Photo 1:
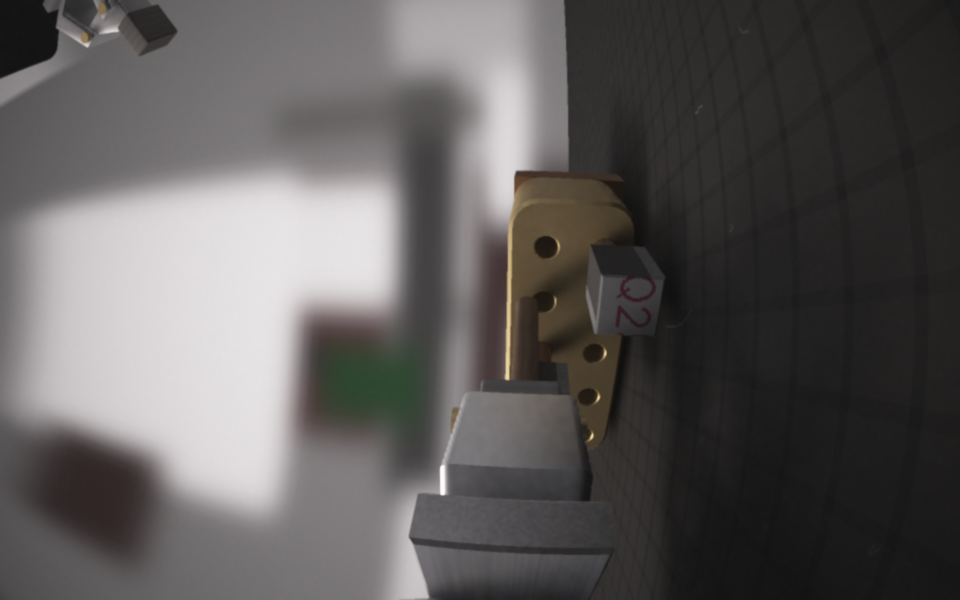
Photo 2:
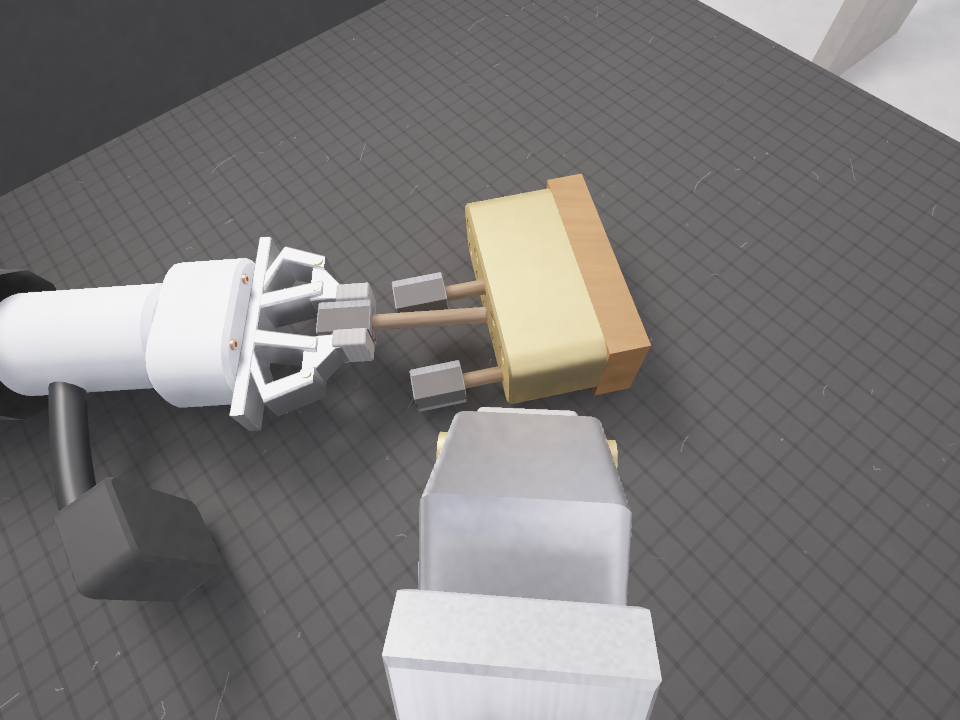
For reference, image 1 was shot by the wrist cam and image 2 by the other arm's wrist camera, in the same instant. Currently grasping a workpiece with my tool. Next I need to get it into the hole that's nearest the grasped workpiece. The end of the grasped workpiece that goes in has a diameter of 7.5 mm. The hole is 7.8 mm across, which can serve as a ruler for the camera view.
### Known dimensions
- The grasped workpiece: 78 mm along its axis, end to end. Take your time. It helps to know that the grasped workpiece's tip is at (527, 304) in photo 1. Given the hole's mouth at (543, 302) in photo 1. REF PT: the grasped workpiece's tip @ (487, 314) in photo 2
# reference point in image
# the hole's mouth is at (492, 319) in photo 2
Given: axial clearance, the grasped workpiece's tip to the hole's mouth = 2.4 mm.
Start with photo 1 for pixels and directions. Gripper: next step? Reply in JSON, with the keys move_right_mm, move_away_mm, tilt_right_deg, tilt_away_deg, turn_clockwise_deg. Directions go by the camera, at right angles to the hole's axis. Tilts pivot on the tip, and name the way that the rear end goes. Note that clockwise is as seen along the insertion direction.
{"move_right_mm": 5.6, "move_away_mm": 0.3, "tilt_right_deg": 0, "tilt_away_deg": -9, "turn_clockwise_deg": 0}

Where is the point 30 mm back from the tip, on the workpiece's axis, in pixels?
(525, 363)

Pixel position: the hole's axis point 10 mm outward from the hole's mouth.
(544, 315)

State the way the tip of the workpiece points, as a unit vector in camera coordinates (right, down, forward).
[0.10, -0.56, 0.82]

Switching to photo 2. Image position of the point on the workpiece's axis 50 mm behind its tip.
(380, 322)

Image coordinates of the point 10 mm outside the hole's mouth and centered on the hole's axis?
(472, 323)

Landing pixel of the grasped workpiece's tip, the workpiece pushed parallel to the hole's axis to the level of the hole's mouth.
(492, 313)

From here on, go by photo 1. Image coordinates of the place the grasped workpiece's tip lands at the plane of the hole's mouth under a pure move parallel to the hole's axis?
(527, 301)

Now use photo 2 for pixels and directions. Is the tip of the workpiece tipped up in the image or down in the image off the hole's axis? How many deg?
down, 7°

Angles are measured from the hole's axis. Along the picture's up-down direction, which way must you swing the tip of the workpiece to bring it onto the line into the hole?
Upward
